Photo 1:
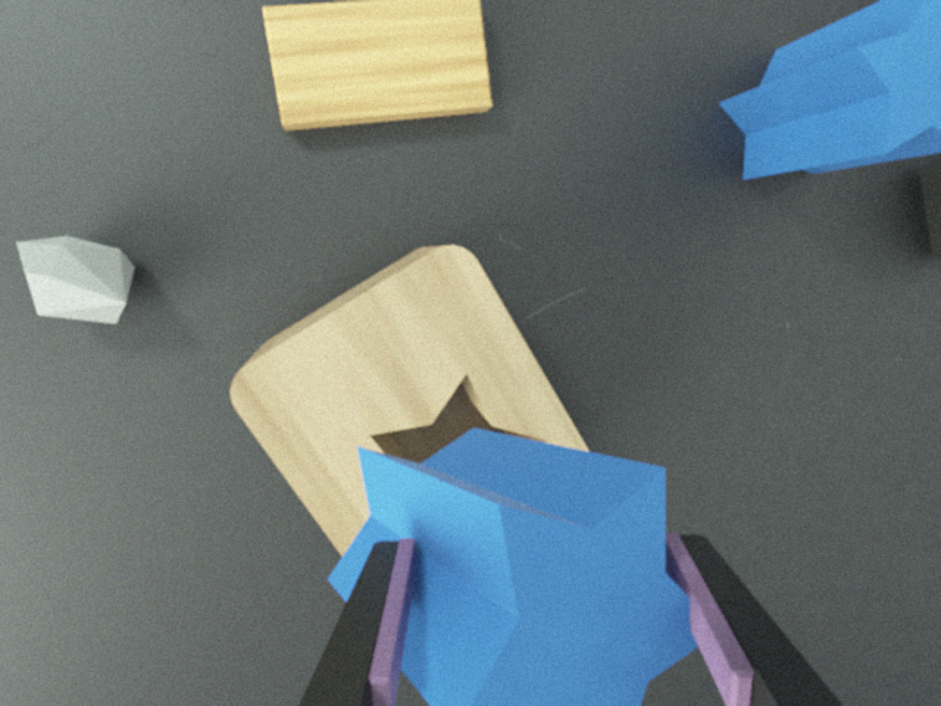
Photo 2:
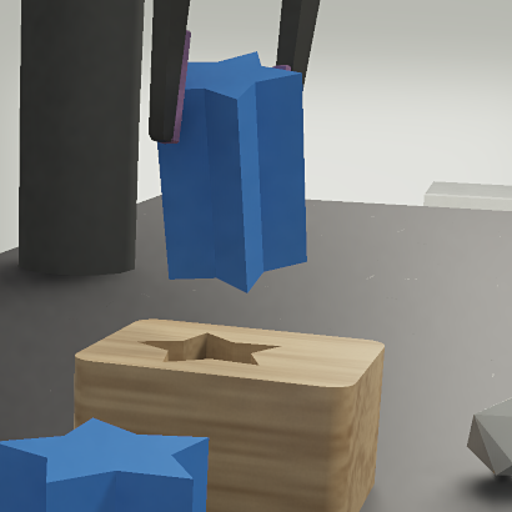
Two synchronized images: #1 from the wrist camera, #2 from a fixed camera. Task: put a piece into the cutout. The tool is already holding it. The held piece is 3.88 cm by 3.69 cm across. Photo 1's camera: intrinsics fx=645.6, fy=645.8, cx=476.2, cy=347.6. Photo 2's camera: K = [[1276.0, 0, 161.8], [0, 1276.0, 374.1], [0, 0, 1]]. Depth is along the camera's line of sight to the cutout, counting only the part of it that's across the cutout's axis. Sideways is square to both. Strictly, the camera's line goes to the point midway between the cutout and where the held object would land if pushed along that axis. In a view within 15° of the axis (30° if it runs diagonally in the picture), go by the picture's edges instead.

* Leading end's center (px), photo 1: (425, 522)
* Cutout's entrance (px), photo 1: (458, 466)
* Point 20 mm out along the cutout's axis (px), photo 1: (475, 498)
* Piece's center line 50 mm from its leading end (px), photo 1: (579, 612)
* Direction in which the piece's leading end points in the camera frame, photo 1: [-0.45, 0.02, 0.89]
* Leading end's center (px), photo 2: (234, 261)
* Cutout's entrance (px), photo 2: (209, 349)
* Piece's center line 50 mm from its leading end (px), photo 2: (224, 88)
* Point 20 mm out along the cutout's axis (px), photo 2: (212, 278)
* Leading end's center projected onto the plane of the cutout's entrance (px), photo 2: (230, 342)
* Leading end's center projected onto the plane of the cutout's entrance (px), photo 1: (413, 479)

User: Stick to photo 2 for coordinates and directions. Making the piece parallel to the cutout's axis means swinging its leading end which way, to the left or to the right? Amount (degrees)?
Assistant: Left, 5°

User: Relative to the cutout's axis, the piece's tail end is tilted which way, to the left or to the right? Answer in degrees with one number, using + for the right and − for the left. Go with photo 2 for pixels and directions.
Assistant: -5

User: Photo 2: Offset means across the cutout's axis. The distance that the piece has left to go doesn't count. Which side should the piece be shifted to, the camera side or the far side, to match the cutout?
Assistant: The camera side, 9.0 mm.

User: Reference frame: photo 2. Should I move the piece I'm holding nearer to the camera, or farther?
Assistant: I should move it nearer.

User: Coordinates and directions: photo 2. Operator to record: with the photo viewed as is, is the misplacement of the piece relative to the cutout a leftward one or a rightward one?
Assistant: Rightward

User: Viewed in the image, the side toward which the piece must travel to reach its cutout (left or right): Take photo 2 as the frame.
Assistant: Left

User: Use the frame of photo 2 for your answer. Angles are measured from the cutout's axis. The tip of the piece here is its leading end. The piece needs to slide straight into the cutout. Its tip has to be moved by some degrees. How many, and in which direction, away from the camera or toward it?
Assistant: 17 degrees, toward the camera.

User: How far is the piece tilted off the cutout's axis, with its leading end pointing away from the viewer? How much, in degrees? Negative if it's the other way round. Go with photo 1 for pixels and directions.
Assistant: 3

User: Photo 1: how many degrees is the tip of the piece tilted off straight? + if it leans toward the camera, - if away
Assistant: -3°
